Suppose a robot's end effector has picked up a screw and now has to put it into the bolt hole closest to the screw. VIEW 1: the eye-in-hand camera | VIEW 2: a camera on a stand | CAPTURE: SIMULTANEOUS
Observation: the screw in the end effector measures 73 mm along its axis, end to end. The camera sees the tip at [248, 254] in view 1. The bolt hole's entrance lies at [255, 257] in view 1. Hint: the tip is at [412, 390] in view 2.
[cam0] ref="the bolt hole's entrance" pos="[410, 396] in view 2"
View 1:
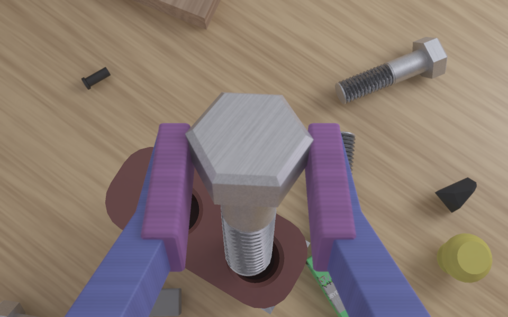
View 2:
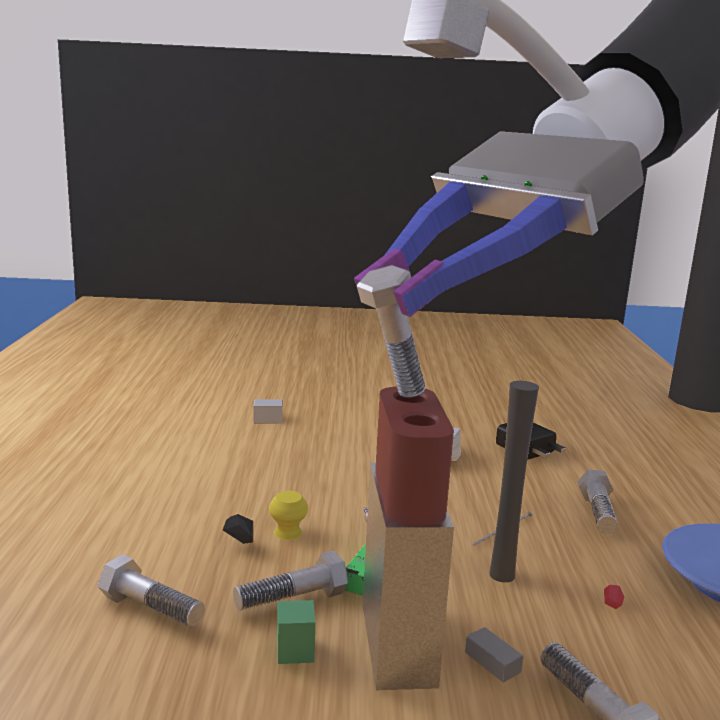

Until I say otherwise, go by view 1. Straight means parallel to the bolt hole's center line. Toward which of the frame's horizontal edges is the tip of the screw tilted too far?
Toward the bottom edge
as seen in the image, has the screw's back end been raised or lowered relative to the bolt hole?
it's been raised.
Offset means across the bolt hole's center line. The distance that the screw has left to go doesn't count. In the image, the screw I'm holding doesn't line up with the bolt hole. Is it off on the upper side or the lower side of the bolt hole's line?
upper
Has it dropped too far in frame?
No
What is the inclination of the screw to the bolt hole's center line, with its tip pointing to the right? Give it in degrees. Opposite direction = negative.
0
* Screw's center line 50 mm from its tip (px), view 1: [248, 182]
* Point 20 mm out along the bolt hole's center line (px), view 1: [255, 257]
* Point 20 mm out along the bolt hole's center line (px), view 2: [412, 363]
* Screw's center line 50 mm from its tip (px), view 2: [392, 313]
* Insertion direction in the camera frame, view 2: [-0.04, 0.95, 0.31]
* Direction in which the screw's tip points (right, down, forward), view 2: [0.25, 0.84, 0.48]
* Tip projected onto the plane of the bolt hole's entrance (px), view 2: [411, 398]
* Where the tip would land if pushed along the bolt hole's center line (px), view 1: [248, 255]
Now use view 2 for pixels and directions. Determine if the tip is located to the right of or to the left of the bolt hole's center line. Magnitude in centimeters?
Right, 0.08 cm
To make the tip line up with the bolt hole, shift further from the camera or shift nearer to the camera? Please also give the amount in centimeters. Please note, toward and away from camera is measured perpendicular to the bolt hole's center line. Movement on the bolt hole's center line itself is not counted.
Further, 0.24 cm
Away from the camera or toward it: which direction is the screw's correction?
Away from the camera.
